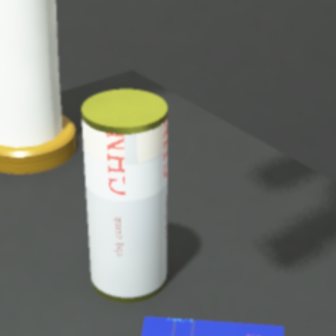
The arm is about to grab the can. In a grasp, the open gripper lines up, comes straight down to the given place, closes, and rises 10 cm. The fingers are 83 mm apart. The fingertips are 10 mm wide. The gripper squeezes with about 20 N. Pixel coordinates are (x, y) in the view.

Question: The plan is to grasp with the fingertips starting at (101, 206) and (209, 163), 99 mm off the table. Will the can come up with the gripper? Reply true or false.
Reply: false
